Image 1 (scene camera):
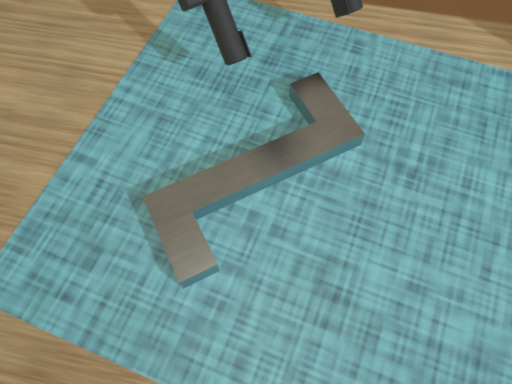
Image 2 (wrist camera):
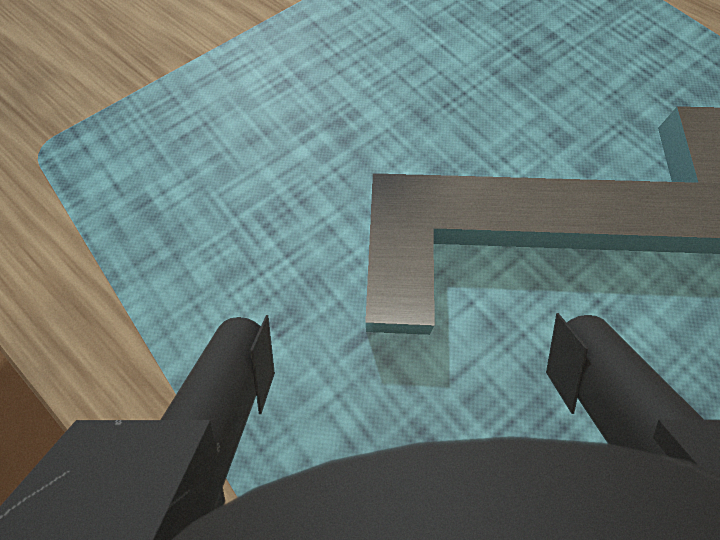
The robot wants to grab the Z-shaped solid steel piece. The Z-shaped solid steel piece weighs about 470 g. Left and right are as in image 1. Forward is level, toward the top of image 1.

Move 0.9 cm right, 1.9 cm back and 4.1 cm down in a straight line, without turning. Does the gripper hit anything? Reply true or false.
true
